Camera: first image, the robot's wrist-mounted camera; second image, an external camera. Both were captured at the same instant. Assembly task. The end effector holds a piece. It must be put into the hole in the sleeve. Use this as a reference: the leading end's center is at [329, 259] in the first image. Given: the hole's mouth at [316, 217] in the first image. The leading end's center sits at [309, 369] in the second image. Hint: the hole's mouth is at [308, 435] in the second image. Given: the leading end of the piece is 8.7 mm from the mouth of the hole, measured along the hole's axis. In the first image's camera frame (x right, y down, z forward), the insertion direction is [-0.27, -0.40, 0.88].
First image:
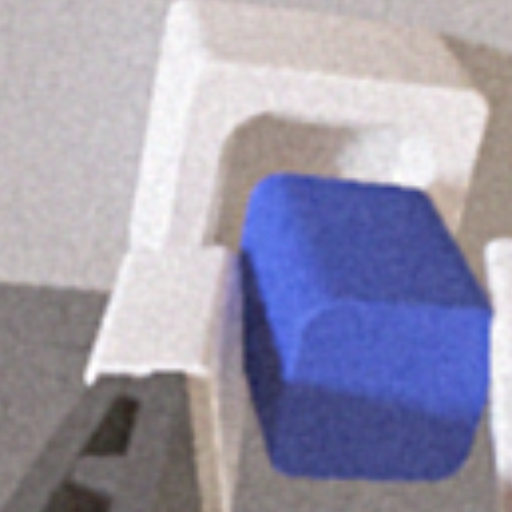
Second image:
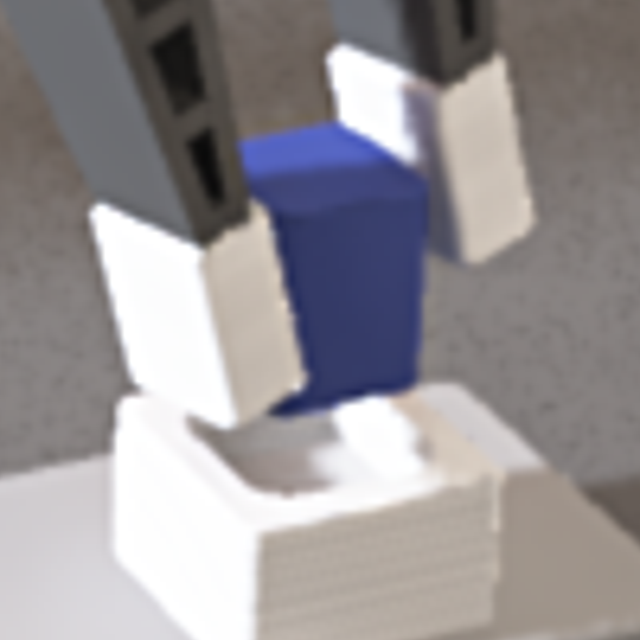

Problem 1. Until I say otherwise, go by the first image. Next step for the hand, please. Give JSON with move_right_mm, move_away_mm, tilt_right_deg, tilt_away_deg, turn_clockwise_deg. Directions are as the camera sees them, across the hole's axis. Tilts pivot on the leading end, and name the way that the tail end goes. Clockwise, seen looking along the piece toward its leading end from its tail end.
{"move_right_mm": 0.4, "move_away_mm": -0.1, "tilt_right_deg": 0, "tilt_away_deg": 0, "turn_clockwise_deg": 0}

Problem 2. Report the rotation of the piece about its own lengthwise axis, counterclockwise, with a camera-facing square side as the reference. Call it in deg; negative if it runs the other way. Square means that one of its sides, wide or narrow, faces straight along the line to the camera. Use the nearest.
-31

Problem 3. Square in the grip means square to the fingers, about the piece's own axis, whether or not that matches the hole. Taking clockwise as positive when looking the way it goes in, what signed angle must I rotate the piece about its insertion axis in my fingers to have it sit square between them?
-15°

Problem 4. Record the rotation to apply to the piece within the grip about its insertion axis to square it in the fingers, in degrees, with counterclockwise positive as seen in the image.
+15°

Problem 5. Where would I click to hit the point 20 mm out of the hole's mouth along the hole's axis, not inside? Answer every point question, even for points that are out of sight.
[357, 315]

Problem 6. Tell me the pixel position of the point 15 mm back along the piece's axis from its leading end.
[362, 338]

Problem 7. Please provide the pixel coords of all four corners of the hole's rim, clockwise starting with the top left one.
[241, 121], [427, 141], [385, 304], [207, 290]

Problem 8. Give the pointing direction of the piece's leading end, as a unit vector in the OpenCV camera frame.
[-0.27, -0.40, 0.88]

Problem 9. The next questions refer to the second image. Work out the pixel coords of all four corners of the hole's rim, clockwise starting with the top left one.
[185, 413], [345, 378], [433, 459], [269, 495]

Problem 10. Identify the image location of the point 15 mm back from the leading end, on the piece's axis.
[315, 249]

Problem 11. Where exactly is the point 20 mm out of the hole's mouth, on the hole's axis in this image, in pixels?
[315, 277]

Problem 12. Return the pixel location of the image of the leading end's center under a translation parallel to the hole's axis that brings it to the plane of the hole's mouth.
[306, 437]

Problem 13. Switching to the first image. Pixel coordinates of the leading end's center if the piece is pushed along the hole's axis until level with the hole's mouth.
[312, 219]

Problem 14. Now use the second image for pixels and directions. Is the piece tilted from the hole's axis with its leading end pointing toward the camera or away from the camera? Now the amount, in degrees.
0 degrees
